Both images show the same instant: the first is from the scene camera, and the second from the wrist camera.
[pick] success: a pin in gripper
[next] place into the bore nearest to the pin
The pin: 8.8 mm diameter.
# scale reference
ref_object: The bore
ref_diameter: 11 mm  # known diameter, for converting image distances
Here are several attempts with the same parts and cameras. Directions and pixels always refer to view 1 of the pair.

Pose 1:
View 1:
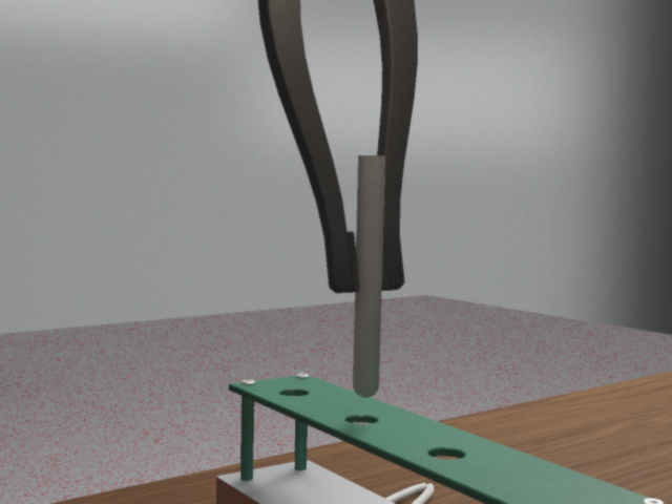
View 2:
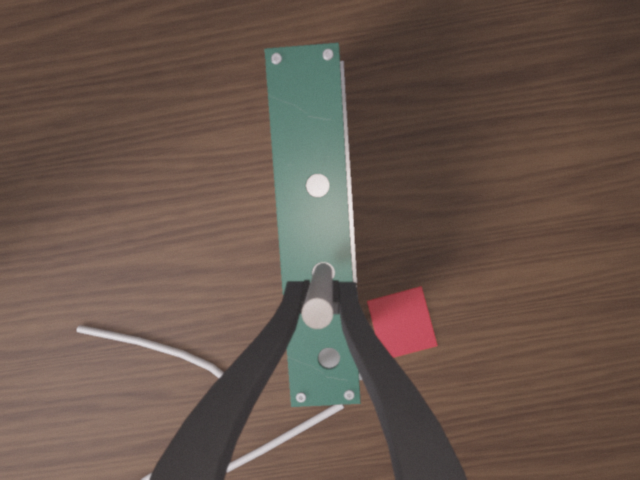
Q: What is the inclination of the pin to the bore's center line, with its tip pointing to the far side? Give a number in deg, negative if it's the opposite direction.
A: 0
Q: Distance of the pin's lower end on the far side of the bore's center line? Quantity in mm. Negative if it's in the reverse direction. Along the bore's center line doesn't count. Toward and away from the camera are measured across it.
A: -2.2
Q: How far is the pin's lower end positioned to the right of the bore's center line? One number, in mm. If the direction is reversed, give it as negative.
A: 1.2
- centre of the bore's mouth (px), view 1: (361, 419)
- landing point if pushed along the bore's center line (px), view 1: (365, 421)

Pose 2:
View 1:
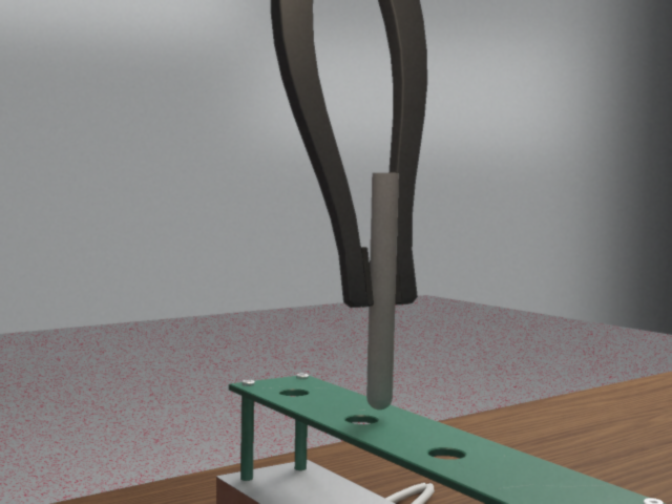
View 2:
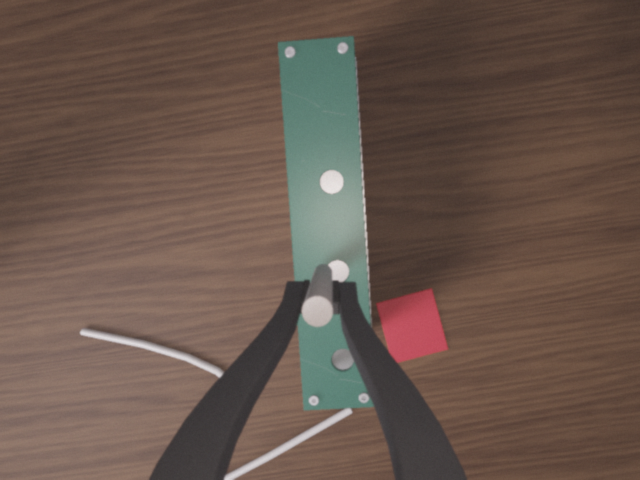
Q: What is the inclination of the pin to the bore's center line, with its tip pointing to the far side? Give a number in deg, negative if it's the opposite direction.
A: 0
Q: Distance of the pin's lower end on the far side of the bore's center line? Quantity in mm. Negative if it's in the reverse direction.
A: 3.2
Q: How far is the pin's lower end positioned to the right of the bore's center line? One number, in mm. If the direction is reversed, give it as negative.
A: 5.8
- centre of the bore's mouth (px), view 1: (361, 419)
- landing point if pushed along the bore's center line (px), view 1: (379, 417)

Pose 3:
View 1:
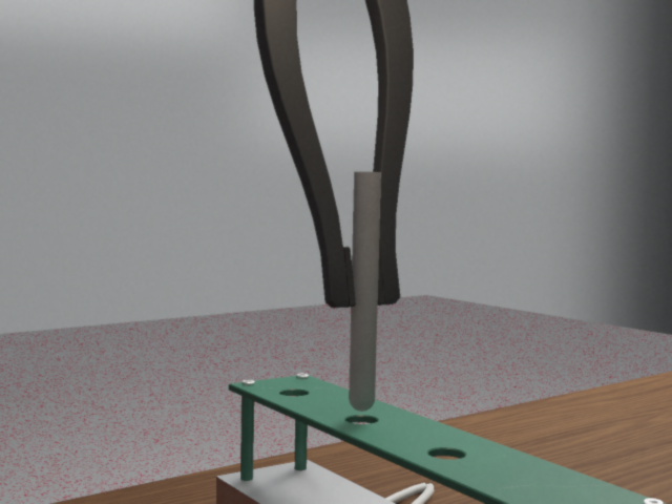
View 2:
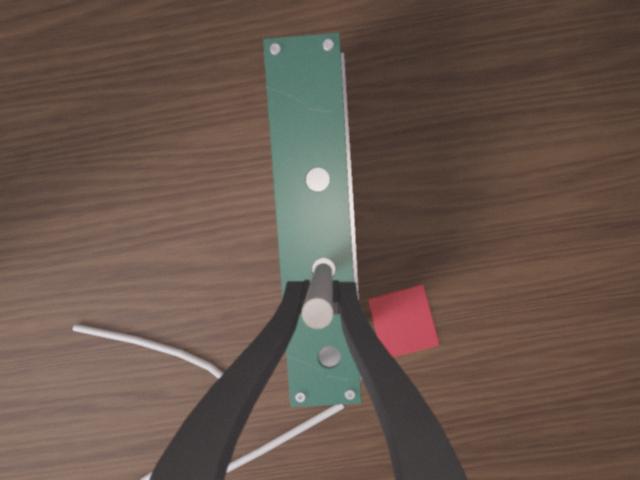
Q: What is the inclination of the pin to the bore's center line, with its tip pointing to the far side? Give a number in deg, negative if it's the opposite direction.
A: 0
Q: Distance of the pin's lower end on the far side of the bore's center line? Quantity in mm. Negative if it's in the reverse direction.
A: 0.0
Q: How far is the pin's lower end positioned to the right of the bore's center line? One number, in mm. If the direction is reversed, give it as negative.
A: 0.0
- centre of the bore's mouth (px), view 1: (361, 419)
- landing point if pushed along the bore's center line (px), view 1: (361, 419)

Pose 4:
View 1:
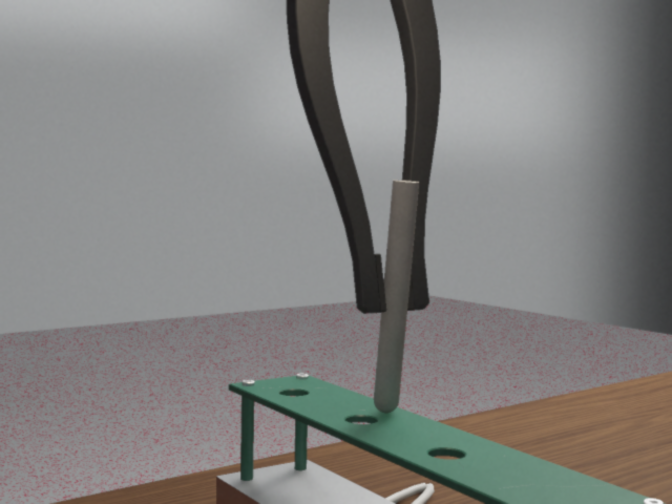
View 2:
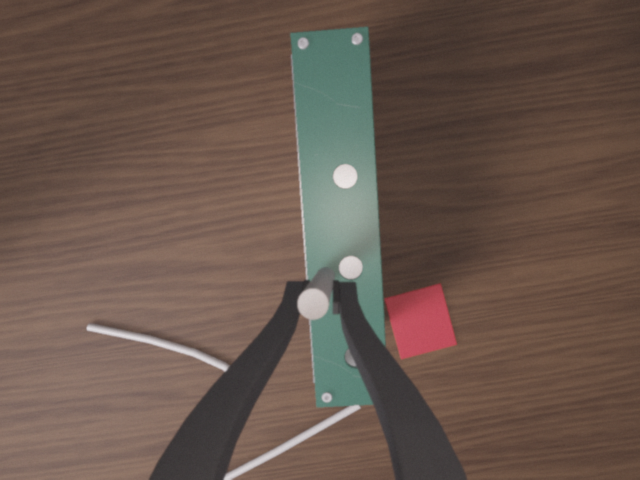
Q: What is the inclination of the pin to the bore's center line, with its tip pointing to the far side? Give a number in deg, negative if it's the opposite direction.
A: 2
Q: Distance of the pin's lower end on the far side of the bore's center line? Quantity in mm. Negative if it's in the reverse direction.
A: 9.3
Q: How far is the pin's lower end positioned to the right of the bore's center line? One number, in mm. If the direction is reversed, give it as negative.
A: 7.9
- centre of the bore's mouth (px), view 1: (361, 419)
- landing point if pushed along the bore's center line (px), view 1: (385, 412)

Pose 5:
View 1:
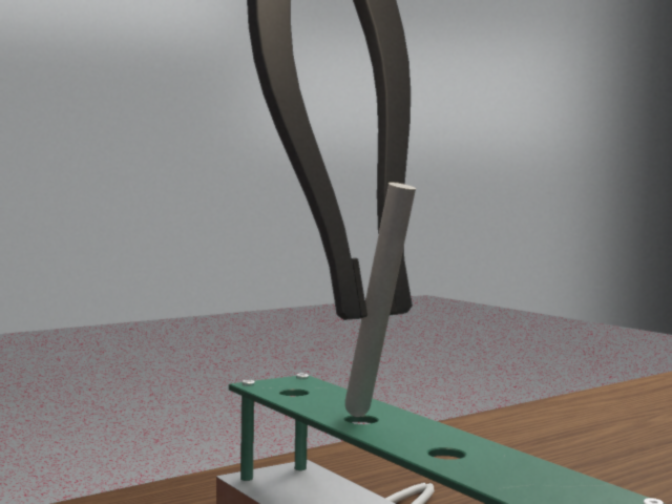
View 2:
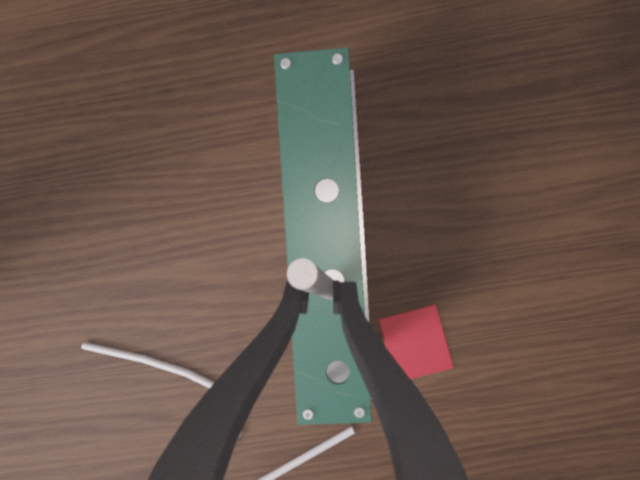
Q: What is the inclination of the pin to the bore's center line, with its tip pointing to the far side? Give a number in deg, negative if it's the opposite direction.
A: 7
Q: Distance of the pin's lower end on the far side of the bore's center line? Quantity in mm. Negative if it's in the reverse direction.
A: 3.5
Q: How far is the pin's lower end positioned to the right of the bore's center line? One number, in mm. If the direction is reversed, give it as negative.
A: -2.1
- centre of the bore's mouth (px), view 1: (361, 419)
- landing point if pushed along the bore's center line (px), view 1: (355, 416)
